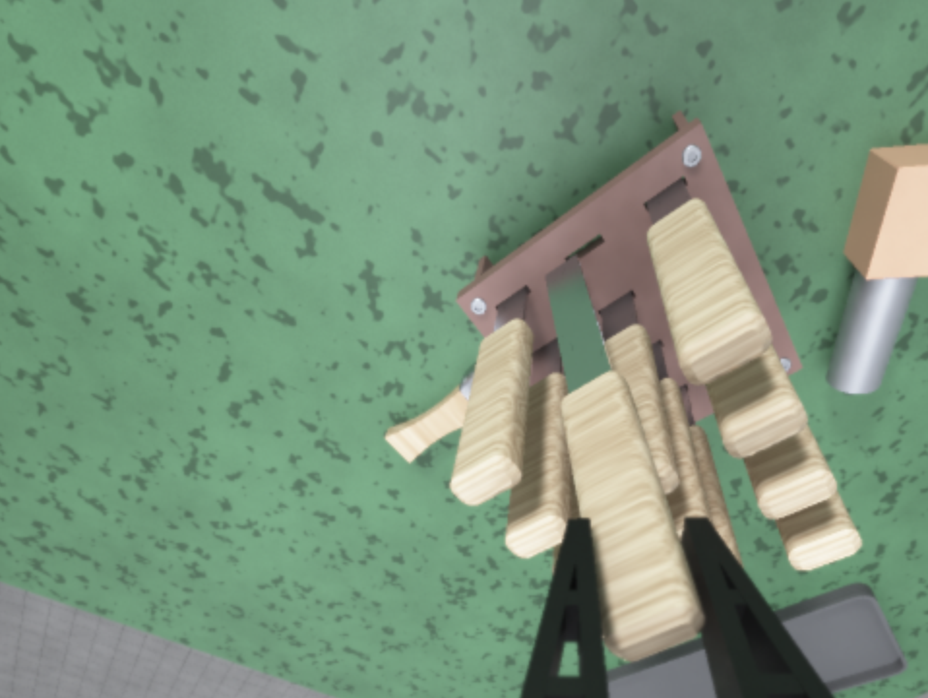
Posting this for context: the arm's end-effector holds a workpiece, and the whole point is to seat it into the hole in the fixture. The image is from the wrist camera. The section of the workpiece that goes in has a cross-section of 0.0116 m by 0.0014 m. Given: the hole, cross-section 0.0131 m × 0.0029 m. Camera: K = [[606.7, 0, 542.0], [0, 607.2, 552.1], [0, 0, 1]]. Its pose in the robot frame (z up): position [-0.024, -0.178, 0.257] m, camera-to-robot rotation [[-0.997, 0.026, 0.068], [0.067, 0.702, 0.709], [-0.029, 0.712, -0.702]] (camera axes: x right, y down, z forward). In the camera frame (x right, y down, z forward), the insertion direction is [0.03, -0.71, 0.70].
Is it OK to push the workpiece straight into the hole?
No. Tilt the workpiece's tail end 7° left and 3° closer to the camera, pivoting on its tip. Roll it 2° counterclockwise, as seen from its tail end. Move the workpiece 7 mm right and 3 mm closer to the camera. Then slide it straight in.
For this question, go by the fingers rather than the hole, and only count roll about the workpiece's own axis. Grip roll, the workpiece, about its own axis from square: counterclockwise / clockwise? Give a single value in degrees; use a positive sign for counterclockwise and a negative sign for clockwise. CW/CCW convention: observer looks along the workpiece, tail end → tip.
31
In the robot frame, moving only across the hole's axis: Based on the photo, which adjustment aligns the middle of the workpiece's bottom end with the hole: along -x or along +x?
-x
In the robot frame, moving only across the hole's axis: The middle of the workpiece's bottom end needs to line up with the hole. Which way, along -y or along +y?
-y
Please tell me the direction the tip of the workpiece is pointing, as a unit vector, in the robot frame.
[0.12, -0.06, -0.99]
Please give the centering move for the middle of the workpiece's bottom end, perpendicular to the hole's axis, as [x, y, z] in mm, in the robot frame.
[-7.5, -2.8, 0.0]
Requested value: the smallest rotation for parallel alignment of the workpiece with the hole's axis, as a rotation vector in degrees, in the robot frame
[3, 7, 0]
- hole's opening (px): (584, 250)
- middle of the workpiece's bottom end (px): (561, 265)
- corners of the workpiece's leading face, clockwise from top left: (545, 275), (576, 254), (577, 256), (546, 277)
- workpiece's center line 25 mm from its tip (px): (570, 303)
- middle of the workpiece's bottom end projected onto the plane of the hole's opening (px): (561, 260)
